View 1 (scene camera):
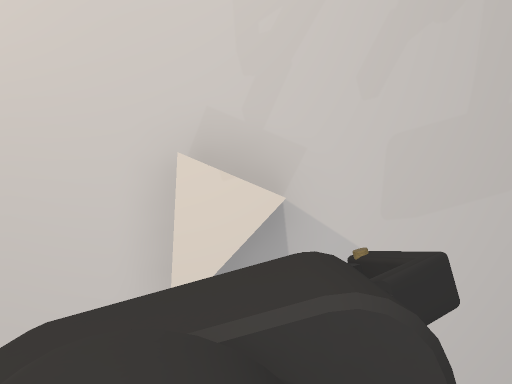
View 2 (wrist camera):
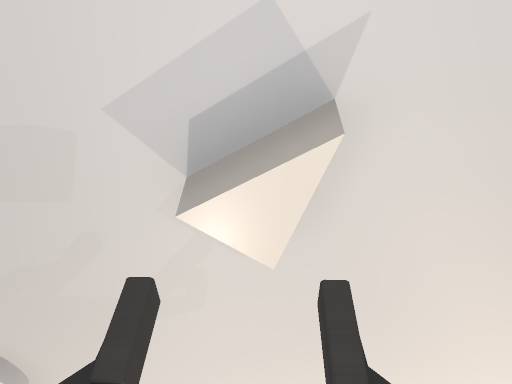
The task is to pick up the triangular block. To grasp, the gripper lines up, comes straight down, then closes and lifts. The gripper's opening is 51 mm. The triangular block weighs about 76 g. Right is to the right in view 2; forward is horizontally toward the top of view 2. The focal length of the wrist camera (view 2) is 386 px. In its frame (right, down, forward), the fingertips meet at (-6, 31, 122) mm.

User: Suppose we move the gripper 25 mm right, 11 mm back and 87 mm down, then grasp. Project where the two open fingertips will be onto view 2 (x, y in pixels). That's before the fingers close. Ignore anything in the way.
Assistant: (249, 165) and (349, 165)

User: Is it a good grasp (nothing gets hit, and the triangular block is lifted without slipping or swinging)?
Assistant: No.

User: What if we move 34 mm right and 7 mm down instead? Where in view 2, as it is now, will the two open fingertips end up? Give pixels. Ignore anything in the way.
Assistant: (265, 275) and (421, 277)

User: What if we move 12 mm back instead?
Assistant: (163, 312) and (314, 314)
